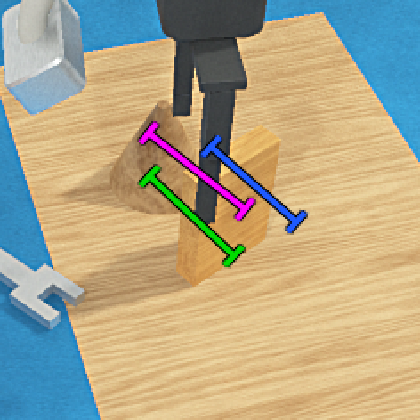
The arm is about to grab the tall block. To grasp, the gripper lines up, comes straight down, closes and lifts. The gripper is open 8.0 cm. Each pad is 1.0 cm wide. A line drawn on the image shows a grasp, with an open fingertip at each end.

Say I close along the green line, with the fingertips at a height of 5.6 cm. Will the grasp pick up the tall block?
Yes.
